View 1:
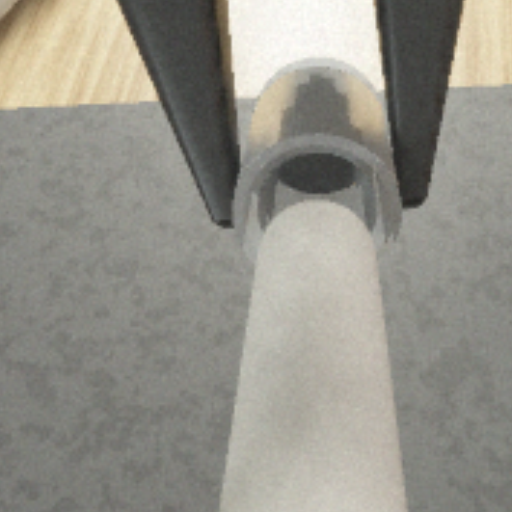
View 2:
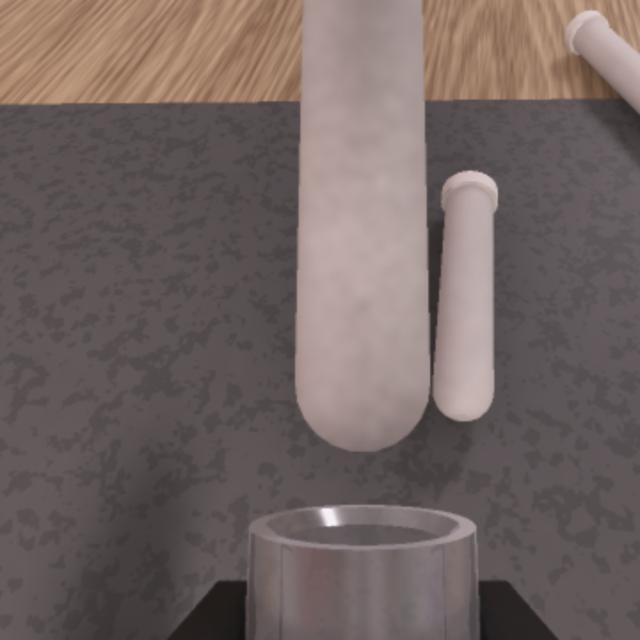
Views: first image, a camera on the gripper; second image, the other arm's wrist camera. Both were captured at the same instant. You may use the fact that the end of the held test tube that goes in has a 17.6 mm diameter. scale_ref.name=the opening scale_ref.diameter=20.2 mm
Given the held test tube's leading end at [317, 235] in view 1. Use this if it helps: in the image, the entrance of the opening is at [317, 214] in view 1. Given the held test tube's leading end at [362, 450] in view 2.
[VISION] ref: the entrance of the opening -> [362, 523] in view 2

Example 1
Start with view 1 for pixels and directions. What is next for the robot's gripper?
It's lined up and straight, so slide it straight in.
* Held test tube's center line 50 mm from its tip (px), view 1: [314, 424]
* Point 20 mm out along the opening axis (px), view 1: [316, 267]
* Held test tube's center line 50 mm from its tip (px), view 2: [362, 91]
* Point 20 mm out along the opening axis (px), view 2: [362, 362]
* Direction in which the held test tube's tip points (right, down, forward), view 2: [0.00, 0.98, -0.19]
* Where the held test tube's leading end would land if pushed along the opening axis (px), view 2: [362, 523]
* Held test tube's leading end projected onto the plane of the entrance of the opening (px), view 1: [317, 214]
